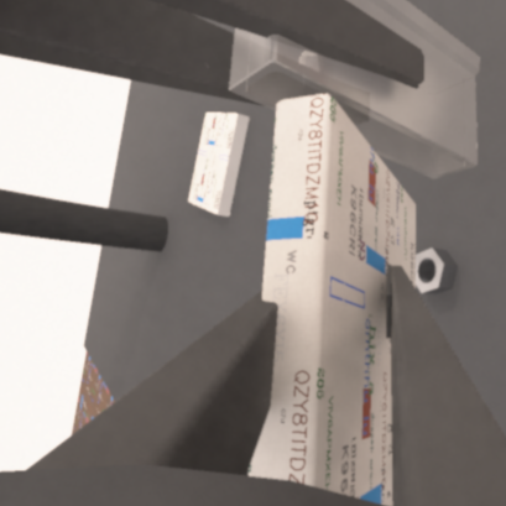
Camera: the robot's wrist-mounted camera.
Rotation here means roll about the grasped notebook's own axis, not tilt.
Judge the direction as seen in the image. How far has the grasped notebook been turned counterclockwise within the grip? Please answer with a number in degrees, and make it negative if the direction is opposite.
+17

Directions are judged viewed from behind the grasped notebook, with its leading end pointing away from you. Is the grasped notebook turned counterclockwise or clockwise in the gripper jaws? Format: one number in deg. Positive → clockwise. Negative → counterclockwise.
-17
